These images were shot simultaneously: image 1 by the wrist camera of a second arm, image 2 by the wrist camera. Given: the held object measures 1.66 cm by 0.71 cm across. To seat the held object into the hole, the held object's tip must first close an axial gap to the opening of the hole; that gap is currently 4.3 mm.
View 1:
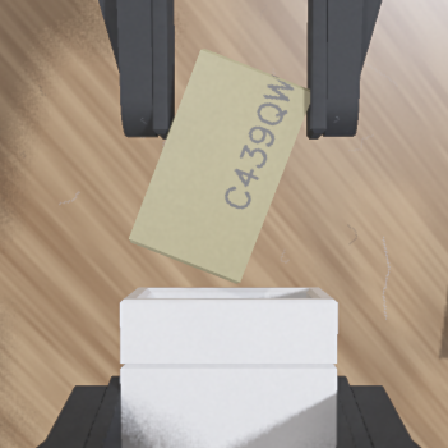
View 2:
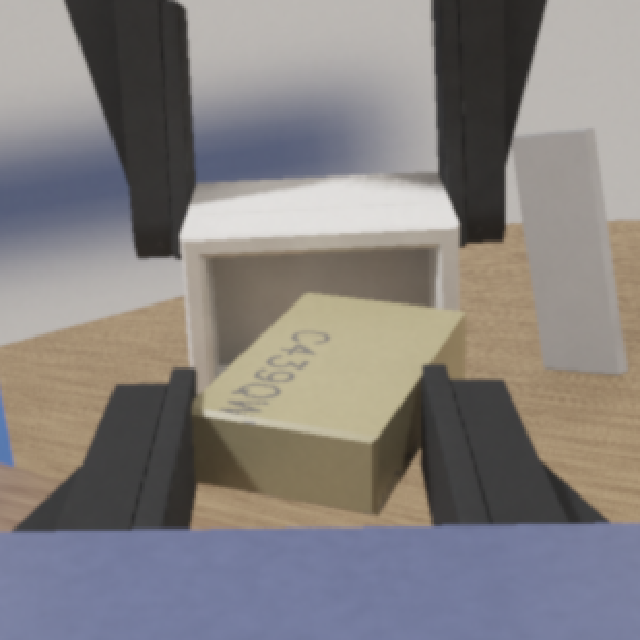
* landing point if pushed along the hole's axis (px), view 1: (185, 292)
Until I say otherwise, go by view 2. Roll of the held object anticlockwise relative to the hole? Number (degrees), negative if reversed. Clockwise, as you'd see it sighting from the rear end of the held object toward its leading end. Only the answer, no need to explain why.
-2
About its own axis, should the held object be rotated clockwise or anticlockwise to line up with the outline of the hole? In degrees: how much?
2° anticlockwise
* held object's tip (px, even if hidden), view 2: (385, 333)
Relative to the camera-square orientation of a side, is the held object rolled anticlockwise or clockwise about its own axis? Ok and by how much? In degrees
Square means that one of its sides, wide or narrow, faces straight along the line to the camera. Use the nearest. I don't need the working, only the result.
36° anticlockwise
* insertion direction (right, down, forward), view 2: [0.00, -0.27, 0.96]
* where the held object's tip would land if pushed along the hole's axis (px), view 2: (383, 319)
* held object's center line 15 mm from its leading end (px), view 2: (335, 394)
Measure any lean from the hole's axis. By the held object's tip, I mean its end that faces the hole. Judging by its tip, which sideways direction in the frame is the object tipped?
Right
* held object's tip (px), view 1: (185, 262)
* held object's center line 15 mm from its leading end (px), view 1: (223, 164)
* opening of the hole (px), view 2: (323, 319)
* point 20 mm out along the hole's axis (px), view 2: (326, 395)
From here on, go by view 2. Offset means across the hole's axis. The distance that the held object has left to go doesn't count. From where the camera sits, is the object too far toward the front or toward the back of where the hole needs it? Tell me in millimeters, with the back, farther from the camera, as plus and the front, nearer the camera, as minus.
+0.7 mm
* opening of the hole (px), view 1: (228, 292)
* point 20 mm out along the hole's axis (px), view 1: (228, 151)
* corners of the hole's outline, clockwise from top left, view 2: (205, 259), (435, 249), (438, 376), (214, 387)
